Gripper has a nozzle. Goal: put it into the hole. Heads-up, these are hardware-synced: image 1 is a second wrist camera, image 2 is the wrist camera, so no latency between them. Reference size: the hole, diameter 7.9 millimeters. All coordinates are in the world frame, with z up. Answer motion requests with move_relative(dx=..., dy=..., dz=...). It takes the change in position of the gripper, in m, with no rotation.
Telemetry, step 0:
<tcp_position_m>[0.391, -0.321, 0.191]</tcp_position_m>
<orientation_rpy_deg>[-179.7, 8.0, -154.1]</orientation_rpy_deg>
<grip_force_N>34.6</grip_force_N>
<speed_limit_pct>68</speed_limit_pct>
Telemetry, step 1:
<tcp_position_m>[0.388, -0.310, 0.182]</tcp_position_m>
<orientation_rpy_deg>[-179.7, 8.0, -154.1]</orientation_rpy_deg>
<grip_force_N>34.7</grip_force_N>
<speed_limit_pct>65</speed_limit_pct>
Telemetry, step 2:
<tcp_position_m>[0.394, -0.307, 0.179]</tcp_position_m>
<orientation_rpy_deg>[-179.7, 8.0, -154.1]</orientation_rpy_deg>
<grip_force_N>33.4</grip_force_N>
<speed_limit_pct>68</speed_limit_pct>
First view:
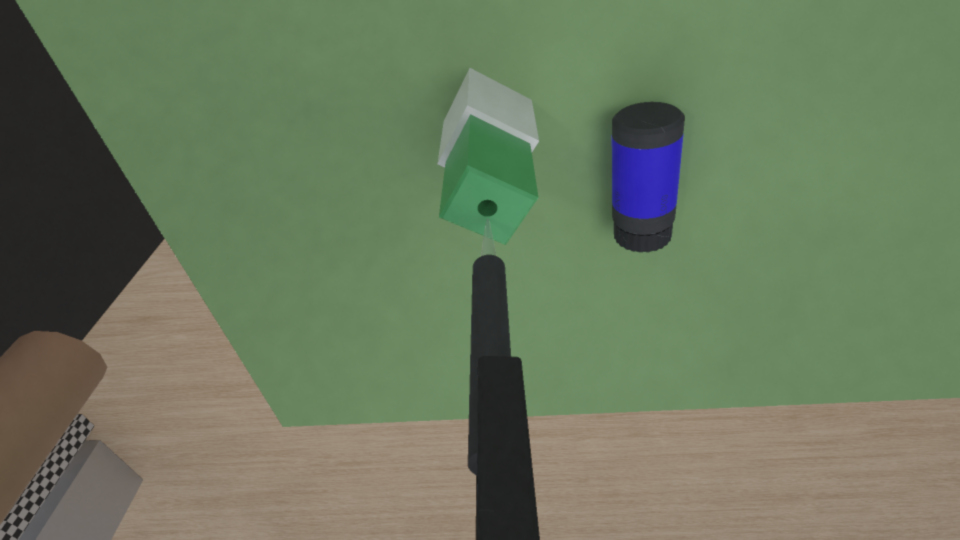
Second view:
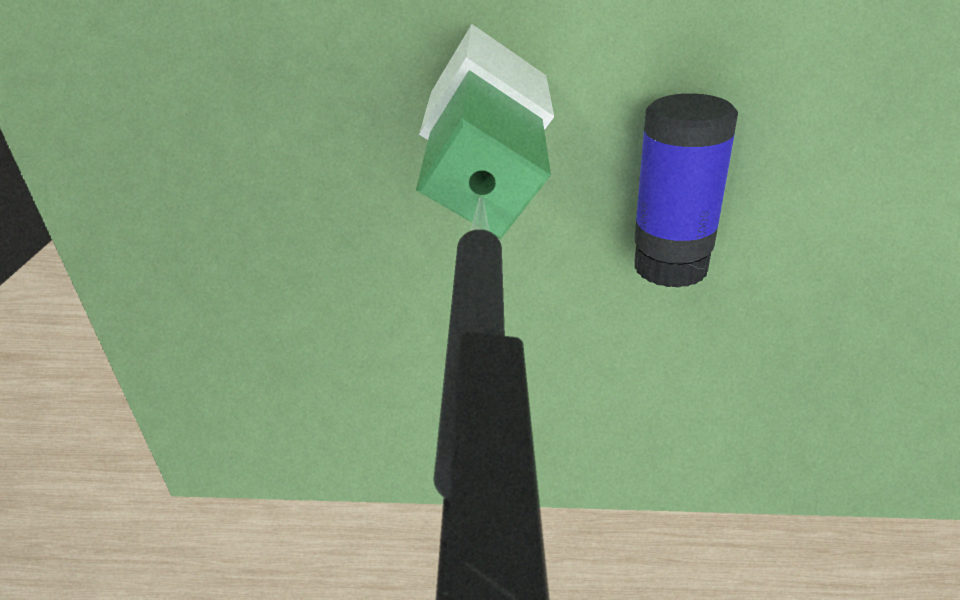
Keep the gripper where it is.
move_relative(dx=0.000, dy=0.000, dz=0.000)
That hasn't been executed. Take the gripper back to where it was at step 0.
move_relative(dx=-0.003, dy=-0.014, dz=0.012)
